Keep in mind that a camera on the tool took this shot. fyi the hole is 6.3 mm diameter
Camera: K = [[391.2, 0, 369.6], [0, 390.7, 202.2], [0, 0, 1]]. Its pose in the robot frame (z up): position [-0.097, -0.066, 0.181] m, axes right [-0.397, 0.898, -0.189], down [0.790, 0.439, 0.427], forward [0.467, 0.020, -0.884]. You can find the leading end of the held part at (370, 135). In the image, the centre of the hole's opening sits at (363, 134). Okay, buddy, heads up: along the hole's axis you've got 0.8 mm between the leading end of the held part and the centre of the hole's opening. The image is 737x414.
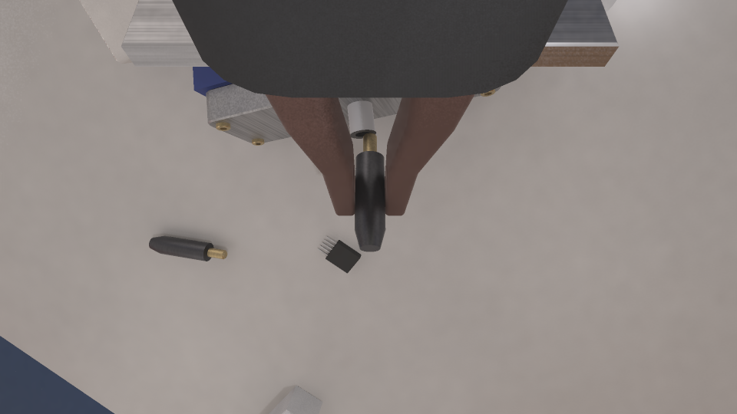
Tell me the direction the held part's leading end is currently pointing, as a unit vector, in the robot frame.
[-0.51, -0.39, -0.77]
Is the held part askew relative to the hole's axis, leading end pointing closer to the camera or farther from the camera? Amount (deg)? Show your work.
If it were straight, the held part would be seen about 72° from end-on
It's seen about 54° from end-on
Its tail end leans 72 - 54 = 18° closer to the camera, so its leading end points farther from the camera
Answer: 18 deg farther
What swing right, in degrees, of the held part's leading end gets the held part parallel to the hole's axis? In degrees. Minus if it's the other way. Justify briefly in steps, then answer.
Leading end at (370, 135)
30 mm back along its center line: (370, 202)
If it were straight, that would be at (378, 209)
The difference has a component of 7.9 px left
At about 2.64 px/mm, that's 7.9 / 2.64 = 3.0 mm
Its tail end leans asin(3.0 / 30) = 6° that way, so its leading end points right
Answer: -6
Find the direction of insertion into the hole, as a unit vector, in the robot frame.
[-0.67, -0.53, -0.52]
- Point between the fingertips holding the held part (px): (370, 198)
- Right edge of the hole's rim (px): (370, 133)
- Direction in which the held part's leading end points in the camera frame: [0.00, -0.90, 0.44]
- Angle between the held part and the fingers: 90 deg
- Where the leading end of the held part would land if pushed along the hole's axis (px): (369, 133)
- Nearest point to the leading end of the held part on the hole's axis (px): (363, 136)
